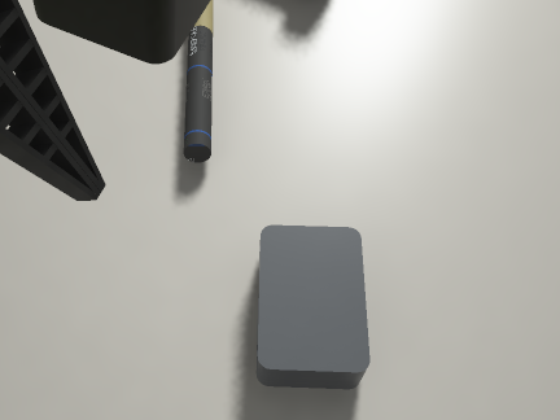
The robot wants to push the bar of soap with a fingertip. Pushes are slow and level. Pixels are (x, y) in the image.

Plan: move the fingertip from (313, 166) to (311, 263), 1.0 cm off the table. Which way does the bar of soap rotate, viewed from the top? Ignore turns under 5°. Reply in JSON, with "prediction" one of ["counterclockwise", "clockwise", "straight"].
{"prediction": "straight"}
